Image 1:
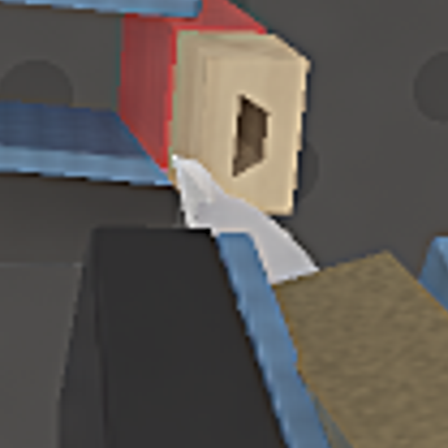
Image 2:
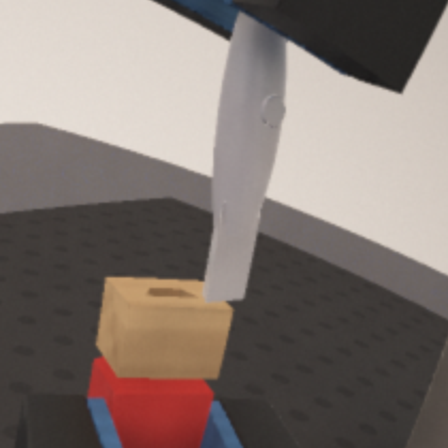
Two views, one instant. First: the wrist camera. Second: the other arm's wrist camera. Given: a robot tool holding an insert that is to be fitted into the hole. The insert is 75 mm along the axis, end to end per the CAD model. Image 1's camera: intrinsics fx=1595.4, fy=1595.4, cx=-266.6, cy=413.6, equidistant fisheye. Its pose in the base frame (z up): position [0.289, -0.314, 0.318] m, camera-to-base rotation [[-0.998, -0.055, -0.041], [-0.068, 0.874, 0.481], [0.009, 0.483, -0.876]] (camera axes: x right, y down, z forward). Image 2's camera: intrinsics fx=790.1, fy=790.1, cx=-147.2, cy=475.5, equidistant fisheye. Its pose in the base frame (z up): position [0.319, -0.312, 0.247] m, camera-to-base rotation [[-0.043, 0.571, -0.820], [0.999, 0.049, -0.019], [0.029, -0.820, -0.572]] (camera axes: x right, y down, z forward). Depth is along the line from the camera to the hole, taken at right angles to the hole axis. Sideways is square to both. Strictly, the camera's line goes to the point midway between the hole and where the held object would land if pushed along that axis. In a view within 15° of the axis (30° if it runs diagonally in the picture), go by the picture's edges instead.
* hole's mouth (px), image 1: (251, 136)
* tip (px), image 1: (190, 186)
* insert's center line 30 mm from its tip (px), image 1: (353, 392)
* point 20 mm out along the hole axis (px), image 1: (360, 247)
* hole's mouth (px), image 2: (169, 292)
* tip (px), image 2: (219, 297)
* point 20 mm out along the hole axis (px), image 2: (199, 79)
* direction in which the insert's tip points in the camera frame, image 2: [0.01, 0.82, 0.58]
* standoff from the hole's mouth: 1.4 mm
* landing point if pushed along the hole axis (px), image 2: (216, 312)
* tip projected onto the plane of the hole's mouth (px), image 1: (184, 178)
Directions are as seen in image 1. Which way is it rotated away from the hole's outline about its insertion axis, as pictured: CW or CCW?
CCW
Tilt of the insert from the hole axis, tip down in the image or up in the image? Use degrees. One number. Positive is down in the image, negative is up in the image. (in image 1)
0
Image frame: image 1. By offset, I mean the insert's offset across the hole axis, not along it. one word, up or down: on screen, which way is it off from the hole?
down
